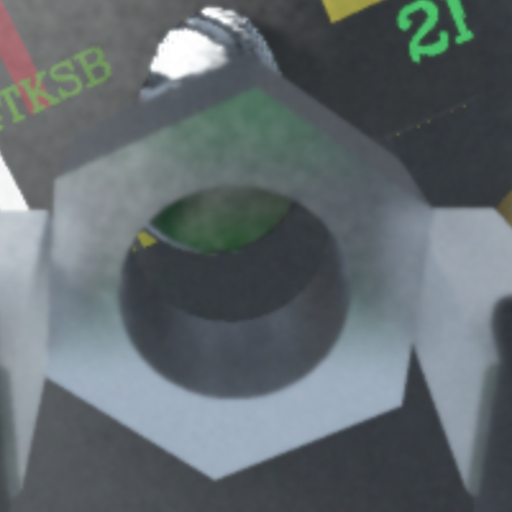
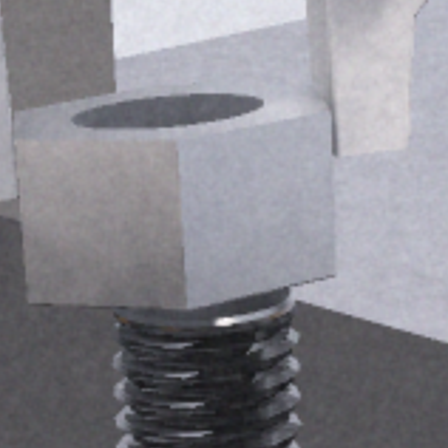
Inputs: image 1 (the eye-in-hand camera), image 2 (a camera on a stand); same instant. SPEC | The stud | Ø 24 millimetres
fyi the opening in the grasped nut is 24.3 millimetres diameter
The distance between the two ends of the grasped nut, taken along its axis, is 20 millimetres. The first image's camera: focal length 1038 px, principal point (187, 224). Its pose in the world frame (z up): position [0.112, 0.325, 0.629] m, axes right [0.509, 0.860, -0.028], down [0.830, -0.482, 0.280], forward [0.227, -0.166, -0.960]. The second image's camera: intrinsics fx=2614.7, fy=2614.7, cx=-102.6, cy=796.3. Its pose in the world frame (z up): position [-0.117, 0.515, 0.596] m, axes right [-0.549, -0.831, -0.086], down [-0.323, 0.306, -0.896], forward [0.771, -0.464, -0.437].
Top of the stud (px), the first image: (212, 165)
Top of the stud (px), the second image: (203, 295)
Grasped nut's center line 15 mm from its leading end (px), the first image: (232, 277)
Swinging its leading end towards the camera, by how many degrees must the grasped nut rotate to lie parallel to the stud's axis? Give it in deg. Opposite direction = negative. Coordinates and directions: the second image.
-3
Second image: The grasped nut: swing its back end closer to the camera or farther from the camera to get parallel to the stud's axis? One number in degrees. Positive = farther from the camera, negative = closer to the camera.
-3
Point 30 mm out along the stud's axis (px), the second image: (194, 53)
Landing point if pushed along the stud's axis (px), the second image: (176, 281)
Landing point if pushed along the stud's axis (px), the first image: (229, 229)
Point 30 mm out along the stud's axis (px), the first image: (210, 236)
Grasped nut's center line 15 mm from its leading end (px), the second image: (169, 154)
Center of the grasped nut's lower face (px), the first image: (229, 231)
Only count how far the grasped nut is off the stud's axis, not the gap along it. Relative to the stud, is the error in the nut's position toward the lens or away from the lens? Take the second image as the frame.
Away from the lens
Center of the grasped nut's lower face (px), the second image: (176, 272)
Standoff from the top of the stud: 1.2 mm
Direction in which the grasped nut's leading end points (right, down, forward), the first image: [0.01, -0.32, 0.95]
